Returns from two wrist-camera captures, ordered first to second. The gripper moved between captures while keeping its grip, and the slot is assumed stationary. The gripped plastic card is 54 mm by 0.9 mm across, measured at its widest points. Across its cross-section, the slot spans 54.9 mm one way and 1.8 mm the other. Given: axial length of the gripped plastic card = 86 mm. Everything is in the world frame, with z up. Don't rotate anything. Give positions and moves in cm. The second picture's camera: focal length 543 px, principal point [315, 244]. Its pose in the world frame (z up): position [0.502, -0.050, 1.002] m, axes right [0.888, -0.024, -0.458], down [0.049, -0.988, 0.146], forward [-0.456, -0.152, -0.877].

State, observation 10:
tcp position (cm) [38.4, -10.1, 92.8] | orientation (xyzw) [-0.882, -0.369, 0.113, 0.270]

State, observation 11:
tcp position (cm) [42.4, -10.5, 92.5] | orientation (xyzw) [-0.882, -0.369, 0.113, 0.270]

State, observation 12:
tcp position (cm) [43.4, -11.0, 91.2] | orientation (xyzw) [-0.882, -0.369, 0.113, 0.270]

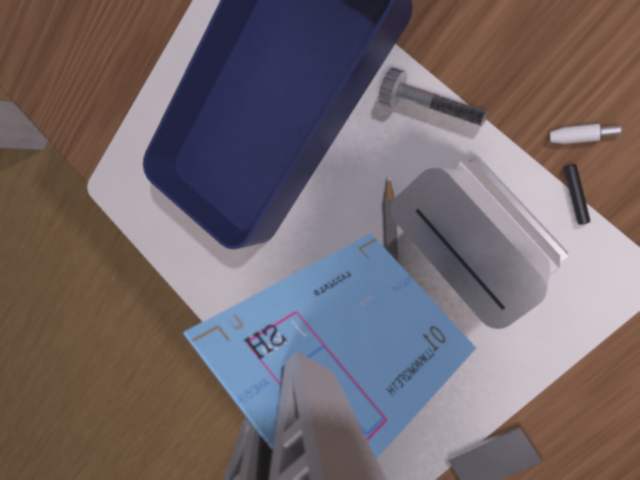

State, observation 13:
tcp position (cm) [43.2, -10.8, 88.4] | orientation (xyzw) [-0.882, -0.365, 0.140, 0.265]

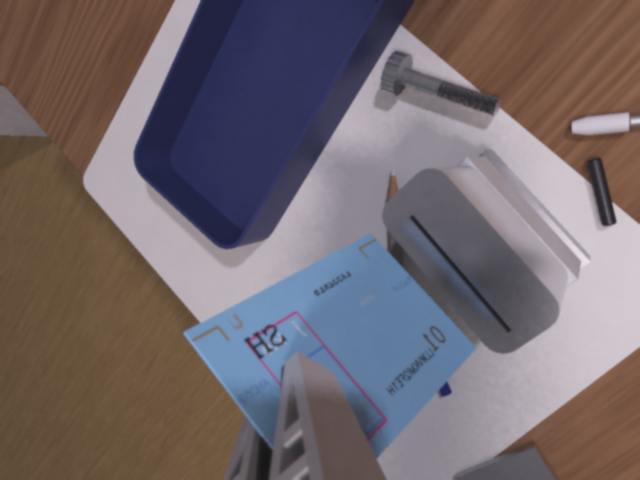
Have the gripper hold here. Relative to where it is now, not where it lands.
[0.0, 0.0, 0.0]
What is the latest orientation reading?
[-0.882, -0.365, 0.140, 0.265]
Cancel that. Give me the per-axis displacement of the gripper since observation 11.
[0.8, -0.3, -4.1]
